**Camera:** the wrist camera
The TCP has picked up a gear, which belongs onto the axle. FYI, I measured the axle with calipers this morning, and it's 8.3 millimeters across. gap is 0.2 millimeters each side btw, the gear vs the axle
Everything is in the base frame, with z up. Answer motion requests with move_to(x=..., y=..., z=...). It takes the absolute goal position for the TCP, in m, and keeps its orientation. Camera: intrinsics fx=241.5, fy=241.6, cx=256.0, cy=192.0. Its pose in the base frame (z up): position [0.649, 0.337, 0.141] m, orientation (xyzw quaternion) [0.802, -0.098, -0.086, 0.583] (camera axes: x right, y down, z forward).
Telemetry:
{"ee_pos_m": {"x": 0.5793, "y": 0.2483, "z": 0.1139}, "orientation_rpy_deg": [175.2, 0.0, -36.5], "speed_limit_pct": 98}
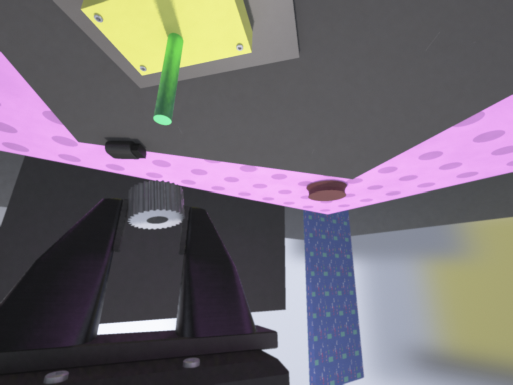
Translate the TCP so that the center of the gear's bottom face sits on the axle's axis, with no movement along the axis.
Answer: move_to(x=0.5774, y=0.2500, z=0.1139)
